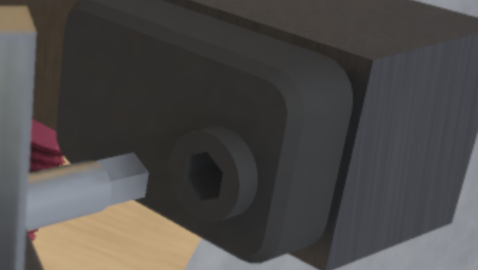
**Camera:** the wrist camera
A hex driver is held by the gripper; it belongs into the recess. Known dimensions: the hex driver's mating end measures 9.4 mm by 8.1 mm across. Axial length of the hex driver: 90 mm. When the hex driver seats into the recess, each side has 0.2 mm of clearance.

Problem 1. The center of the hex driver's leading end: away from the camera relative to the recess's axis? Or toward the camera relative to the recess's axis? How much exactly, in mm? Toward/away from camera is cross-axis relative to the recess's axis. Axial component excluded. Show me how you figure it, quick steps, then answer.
Tip at [132, 176], recess at [203, 176]
Gap along the axis ≈ 10.3 mm
Pushed straight in, it lands at [174, 164]
Its miss has a component of 24.0 px away from the camera
Scale that way ≈ 3.92 px/mm
Offset = 24.0 / 3.92 = 6.1 mm
Final answer: away, 6.1 mm
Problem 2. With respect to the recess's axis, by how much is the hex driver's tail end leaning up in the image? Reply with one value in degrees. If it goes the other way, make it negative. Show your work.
Tip at [132, 176]
20 mm back along its center line: [49, 196]
If it were straight, that would be at [44, 201]
The difference has a component of 3.3 px up in the image
At about 5.91 px/mm, that's 3.3 / 5.91 = 0.6 mm
Its tail end leans asin(0.6 / 20) = 2° that way, so its tip points down in the image
Final answer: 2
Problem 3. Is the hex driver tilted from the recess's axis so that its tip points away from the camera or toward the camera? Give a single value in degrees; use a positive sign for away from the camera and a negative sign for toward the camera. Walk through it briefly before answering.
Tip at [132, 176]
20 mm back along its center line: [49, 196]
If it were straight, that would be at [44, 201]
The difference has a component of 5.9 px toward the camera
At about 3.47 px/mm, that's 5.9 / 3.47 = 1.7 mm
Its tail end leans asin(1.7 / 20) = 5° that way, so its tip points away from the camera
Final answer: 5
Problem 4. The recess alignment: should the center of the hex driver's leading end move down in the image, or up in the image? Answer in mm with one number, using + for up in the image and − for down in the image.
-3.7
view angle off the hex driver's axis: 45°
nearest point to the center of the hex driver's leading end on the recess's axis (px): [160, 189]
